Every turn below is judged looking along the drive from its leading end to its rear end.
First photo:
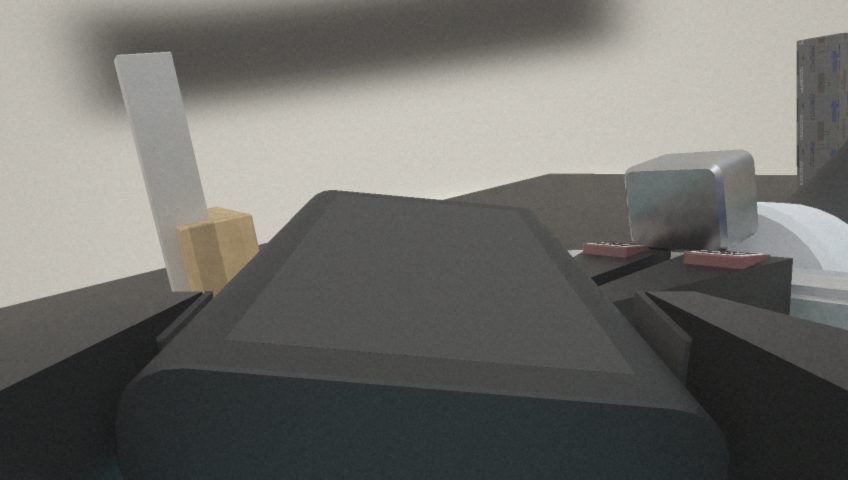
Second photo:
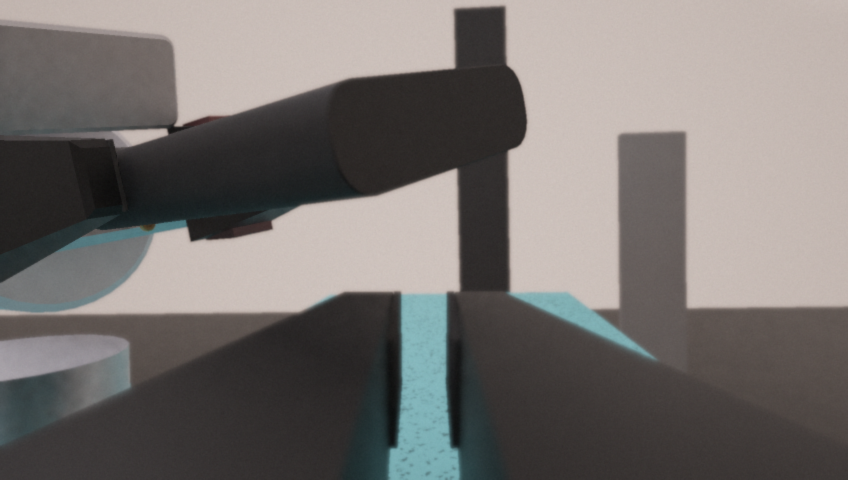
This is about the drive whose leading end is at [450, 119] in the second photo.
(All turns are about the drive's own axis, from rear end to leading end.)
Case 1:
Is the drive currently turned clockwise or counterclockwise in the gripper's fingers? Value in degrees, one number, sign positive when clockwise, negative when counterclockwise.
-5
